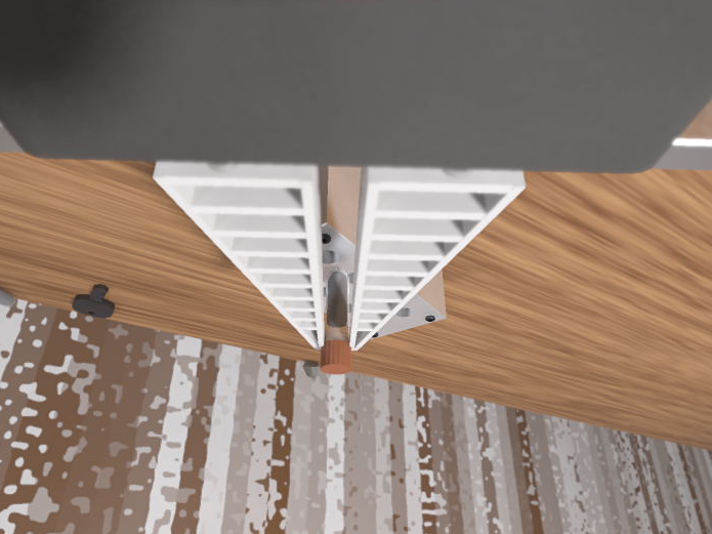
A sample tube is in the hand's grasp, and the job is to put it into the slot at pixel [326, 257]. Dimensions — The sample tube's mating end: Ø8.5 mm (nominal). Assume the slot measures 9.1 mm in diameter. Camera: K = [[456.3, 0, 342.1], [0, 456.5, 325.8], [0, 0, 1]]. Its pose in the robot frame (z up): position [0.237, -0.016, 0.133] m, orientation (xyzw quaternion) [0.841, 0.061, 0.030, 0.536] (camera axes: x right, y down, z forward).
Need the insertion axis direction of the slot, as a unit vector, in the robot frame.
[0.00, 0.00, -1.00]
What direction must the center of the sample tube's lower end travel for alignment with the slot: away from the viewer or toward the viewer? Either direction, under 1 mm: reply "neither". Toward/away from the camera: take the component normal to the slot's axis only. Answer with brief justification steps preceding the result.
Tip at (337, 271), slot at (326, 257)
Gap along the axis ≈ 2.1 mm
Pushed straight in, it lands at (338, 266)
Its miss has a component of 8.7 px away from the viewer
Scale that way ≈ 1.48 px/mm
Offset = 8.7 / 1.48 = 5.9 mm
=> Toward
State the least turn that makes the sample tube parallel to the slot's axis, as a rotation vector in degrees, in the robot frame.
[0, 0, 0]
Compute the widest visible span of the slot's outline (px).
25
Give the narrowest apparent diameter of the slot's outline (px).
14
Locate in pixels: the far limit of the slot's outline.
(326, 263)
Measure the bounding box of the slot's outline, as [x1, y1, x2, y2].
[314, 250, 339, 263]
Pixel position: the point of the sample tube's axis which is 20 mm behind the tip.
(336, 318)
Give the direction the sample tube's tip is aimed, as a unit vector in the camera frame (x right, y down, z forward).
[0.01, -0.91, 0.42]
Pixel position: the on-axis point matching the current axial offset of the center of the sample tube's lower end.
(326, 262)
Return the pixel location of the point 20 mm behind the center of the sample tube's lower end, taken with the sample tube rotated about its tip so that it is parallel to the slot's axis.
(336, 318)
